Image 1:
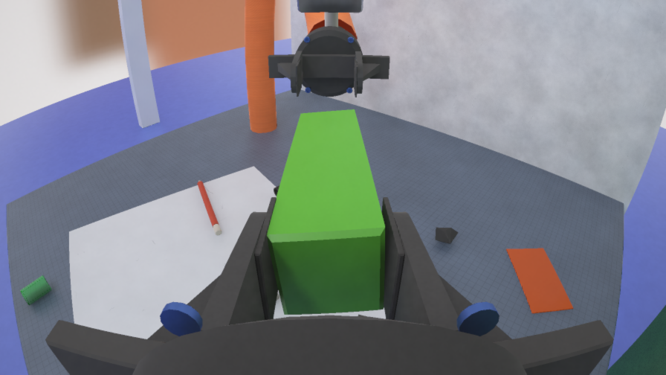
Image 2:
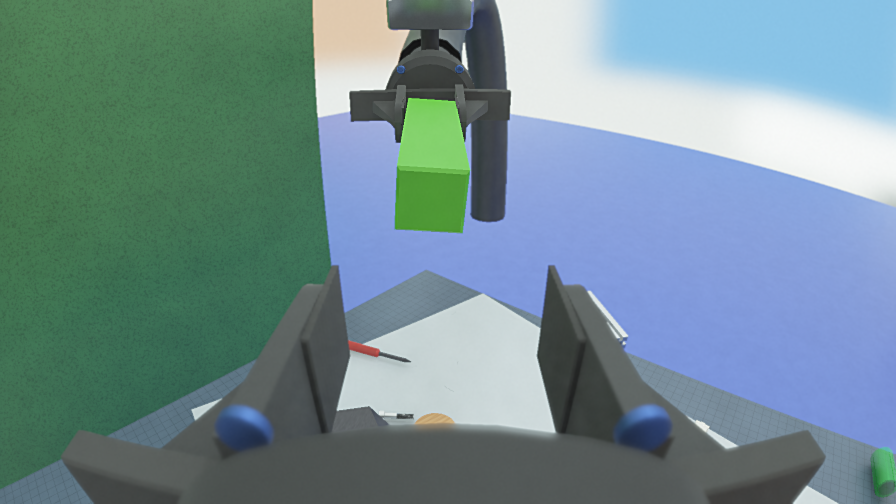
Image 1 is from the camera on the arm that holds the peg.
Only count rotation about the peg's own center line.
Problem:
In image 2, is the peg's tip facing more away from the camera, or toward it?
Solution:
Toward
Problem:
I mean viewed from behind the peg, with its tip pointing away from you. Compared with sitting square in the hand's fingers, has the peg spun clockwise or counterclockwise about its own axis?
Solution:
Counterclockwise
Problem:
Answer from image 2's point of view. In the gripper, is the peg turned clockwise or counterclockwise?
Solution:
Clockwise
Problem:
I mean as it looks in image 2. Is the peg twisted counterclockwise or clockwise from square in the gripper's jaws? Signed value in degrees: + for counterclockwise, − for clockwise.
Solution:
-4
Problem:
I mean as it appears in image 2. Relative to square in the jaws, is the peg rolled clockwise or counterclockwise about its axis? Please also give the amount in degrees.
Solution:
Clockwise, 4°
